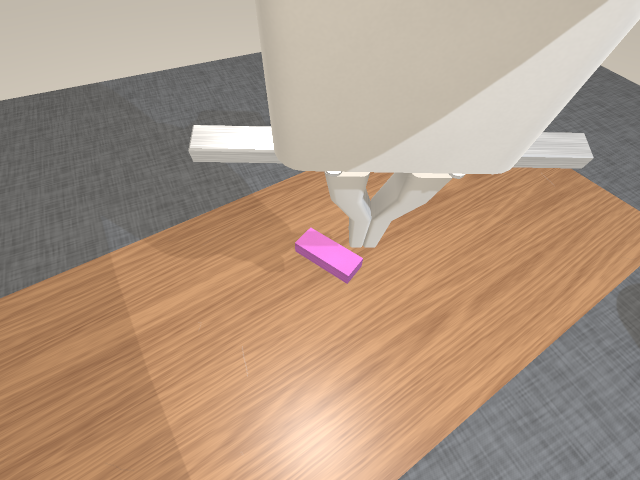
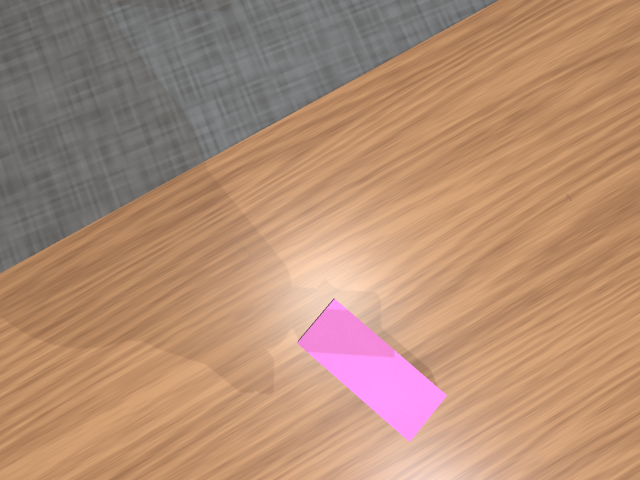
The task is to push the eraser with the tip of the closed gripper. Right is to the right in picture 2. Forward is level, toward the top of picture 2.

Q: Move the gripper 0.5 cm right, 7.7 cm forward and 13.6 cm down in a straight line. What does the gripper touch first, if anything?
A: The eraser
